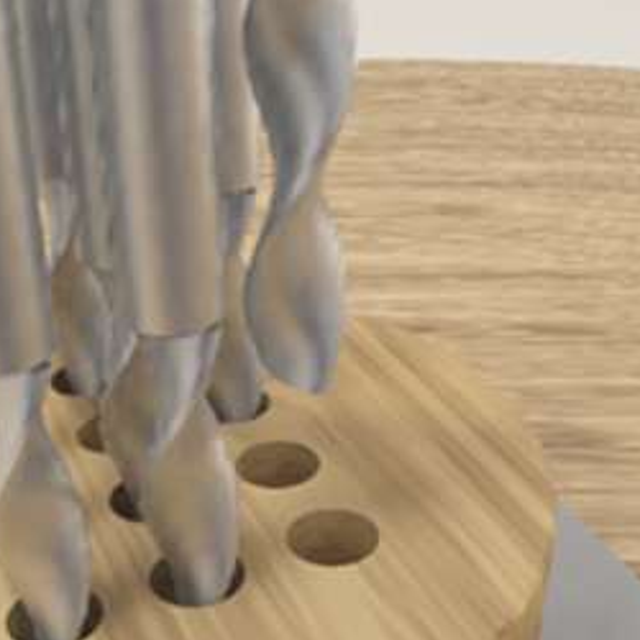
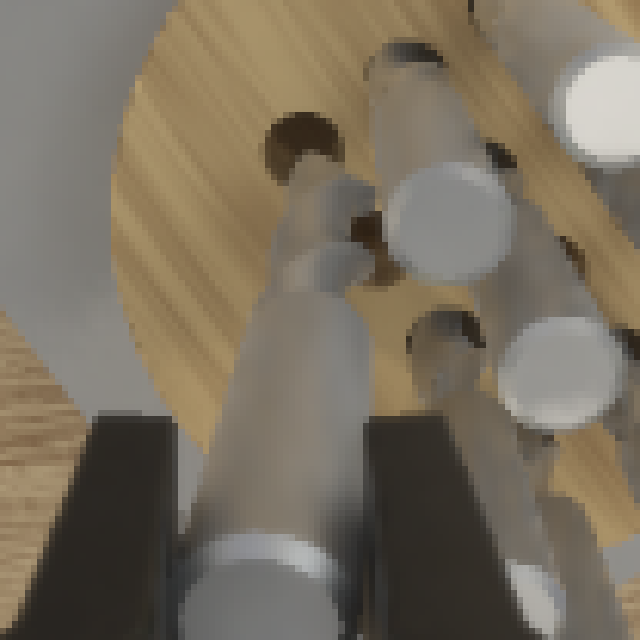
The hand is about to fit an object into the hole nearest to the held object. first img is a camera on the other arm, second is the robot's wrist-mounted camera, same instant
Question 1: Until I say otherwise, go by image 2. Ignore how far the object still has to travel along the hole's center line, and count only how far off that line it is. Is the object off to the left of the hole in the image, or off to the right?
It's off to the right.
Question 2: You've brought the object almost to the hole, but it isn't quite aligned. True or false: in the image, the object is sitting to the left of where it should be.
False
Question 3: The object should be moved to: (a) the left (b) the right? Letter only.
a
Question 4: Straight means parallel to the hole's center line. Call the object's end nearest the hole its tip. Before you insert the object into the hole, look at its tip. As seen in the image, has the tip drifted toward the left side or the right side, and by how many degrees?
The right side, 2 degrees
